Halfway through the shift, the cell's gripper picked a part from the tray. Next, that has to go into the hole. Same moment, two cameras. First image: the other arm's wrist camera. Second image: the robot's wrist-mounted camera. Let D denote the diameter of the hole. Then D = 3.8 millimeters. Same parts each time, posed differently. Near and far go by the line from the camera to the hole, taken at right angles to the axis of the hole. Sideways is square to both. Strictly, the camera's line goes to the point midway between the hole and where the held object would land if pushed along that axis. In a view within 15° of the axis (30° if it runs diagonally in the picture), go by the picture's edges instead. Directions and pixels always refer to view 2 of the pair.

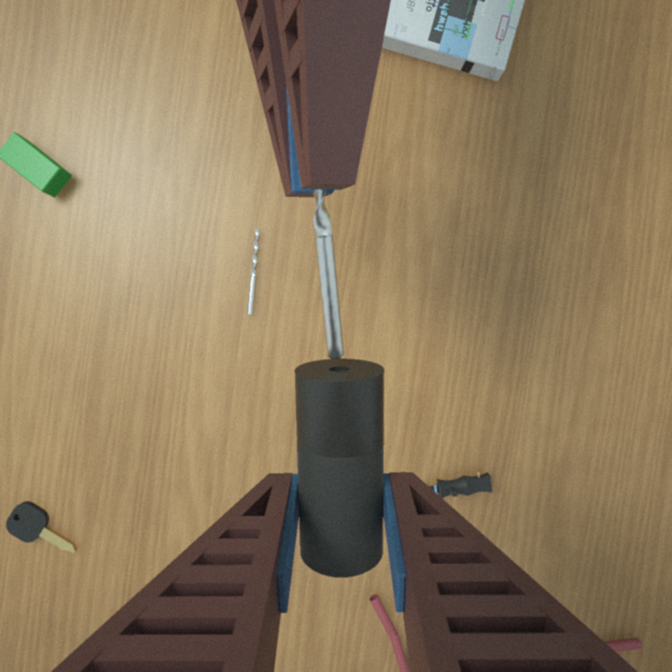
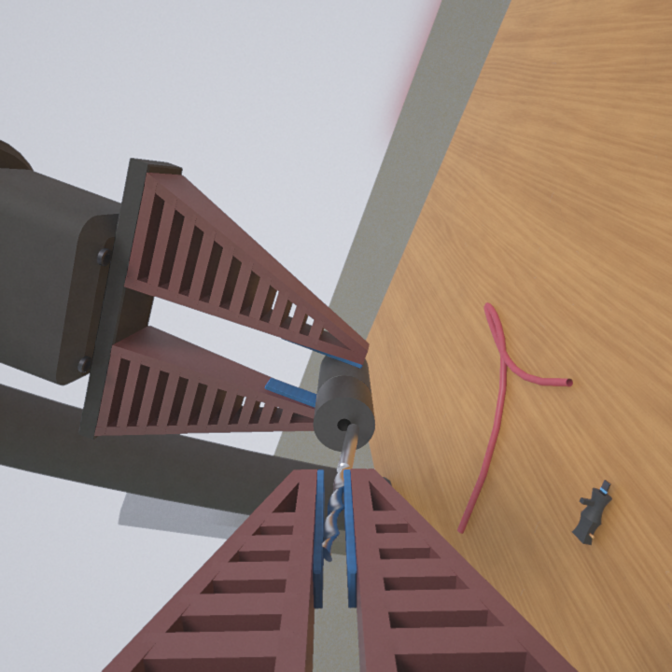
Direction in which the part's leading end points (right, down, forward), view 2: [0.12, -0.21, 0.97]

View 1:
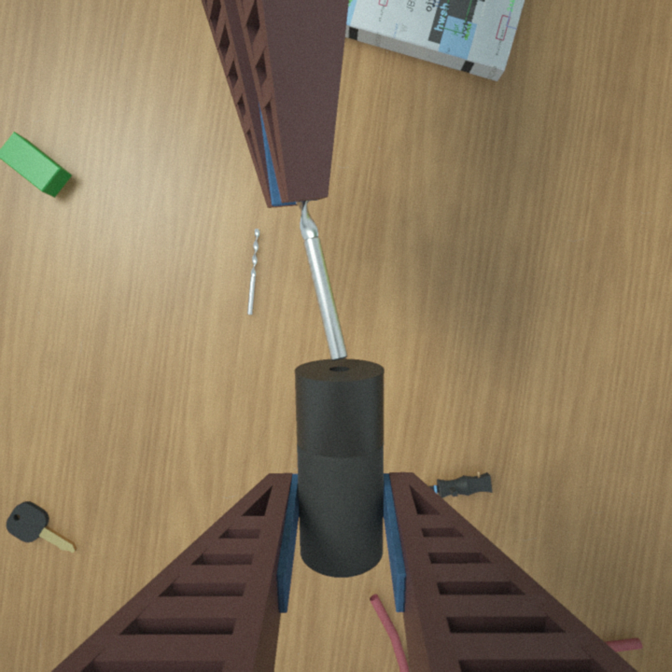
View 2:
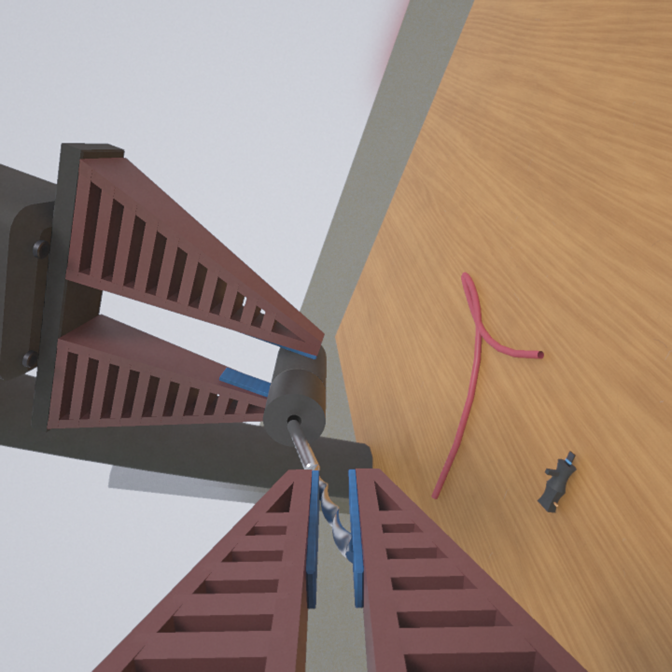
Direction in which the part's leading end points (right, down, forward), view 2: [-0.27, -0.25, 0.93]

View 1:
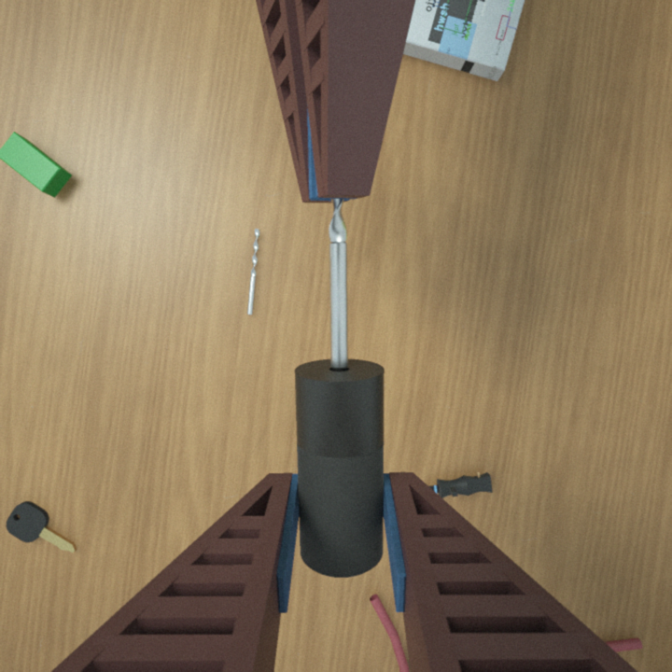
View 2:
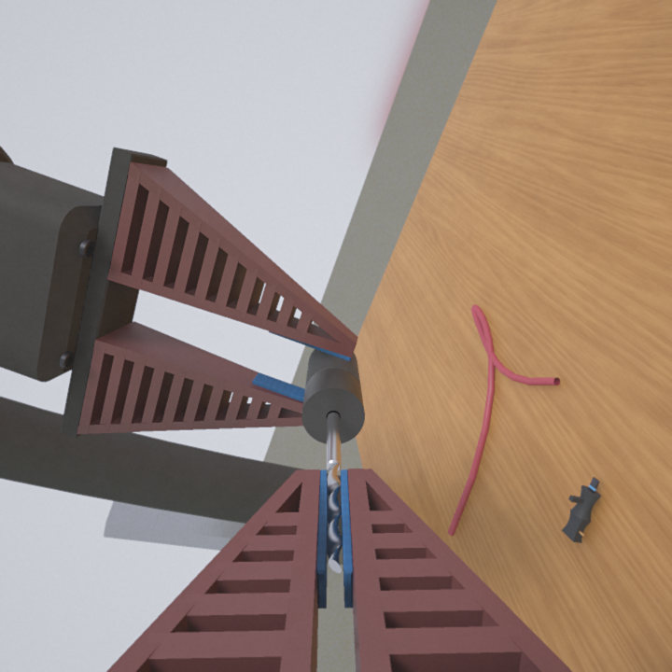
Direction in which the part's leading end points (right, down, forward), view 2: [-0.01, -0.31, 0.95]

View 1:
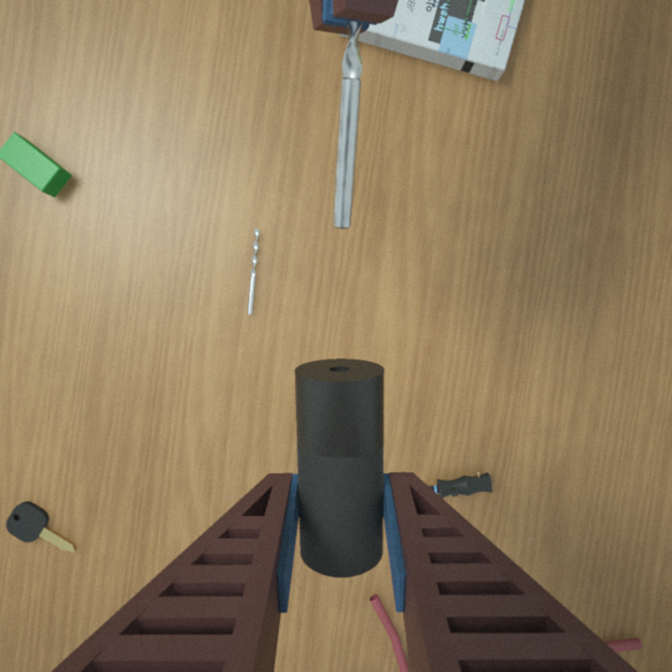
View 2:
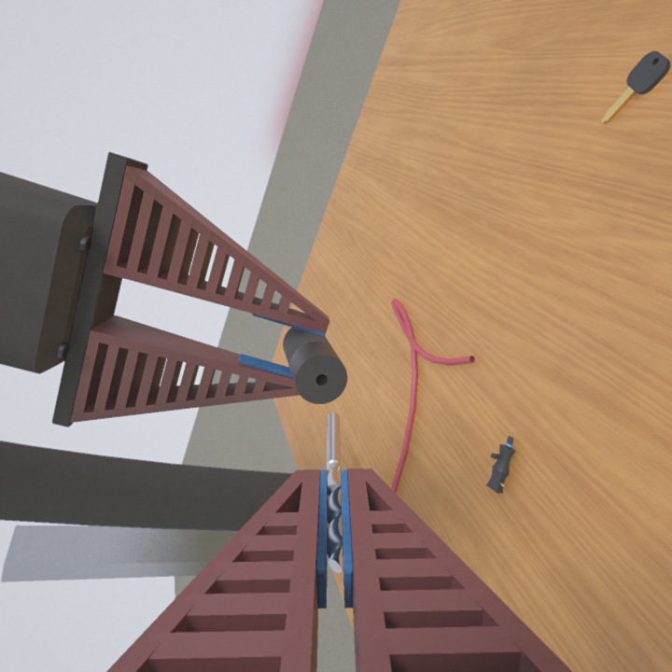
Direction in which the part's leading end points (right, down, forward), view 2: [-0.01, -0.31, 0.95]
